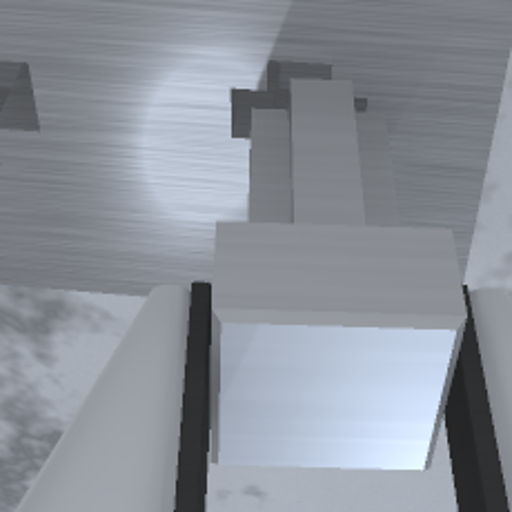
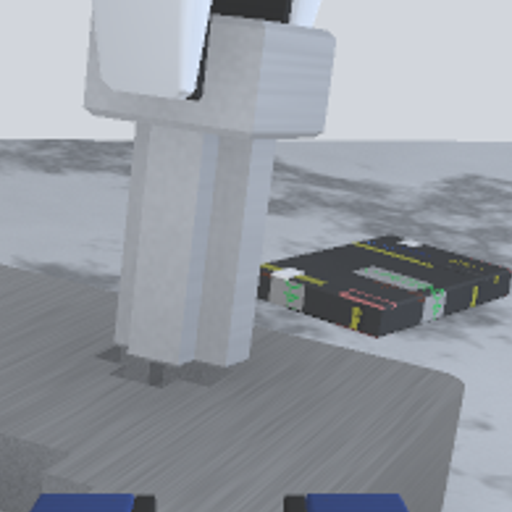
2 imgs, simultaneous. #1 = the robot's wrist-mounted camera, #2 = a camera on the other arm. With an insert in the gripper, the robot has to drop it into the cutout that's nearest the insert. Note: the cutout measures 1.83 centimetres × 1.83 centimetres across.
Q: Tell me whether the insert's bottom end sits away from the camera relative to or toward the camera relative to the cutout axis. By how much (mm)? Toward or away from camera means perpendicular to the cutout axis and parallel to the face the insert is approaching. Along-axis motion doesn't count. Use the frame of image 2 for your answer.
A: 2 mm away

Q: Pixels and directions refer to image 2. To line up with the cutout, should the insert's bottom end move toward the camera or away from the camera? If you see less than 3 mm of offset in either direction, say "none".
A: none

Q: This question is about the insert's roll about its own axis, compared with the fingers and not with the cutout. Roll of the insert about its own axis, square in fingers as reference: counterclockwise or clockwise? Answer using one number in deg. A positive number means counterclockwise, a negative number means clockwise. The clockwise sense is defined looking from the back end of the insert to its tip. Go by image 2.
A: -2

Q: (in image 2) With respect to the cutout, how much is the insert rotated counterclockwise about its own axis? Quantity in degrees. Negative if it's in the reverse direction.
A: -2

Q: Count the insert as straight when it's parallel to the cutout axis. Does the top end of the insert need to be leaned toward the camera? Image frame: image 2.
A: Yes

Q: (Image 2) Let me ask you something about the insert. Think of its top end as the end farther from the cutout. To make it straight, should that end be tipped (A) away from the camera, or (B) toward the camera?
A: B

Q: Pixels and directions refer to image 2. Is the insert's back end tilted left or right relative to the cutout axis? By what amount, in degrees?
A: 0°

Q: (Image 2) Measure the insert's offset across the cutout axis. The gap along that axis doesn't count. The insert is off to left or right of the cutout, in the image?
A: Right

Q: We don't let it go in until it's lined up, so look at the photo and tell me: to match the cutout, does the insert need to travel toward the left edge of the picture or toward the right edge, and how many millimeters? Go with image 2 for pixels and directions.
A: Toward the left edge, 2 mm
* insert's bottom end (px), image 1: [316, 132]
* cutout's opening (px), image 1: [297, 118]
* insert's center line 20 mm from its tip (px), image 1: [321, 230]
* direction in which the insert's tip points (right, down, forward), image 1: [0.00, -0.69, 0.72]
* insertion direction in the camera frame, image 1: [0.11, -0.71, 0.69]
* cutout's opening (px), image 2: [164, 364]
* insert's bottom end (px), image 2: [181, 354]
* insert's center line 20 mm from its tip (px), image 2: [196, 215]
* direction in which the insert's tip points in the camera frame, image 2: [-0.12, 0.95, 0.28]
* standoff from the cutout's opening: 1 mm
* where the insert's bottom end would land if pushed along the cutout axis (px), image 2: [180, 361]
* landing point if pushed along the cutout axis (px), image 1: [316, 127]

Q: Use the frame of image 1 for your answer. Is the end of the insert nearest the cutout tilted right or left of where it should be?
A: left
